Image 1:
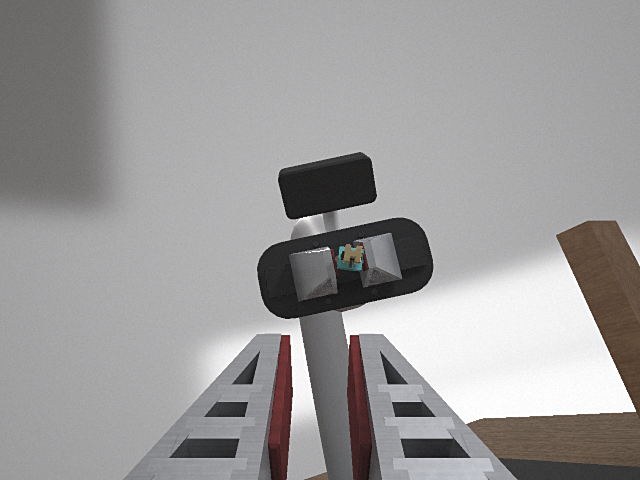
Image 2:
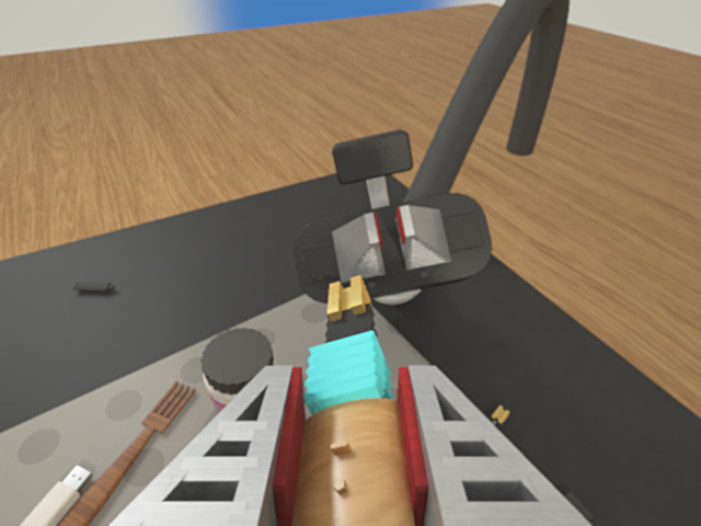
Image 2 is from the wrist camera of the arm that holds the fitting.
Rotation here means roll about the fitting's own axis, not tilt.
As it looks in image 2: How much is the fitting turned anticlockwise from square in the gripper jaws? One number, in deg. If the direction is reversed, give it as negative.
+19.1
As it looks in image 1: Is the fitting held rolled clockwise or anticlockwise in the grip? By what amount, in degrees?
clockwise, 19.1°
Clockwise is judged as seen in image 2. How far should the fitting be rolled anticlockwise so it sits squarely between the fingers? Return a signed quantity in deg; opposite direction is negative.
-19.1
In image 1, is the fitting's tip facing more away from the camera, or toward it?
toward
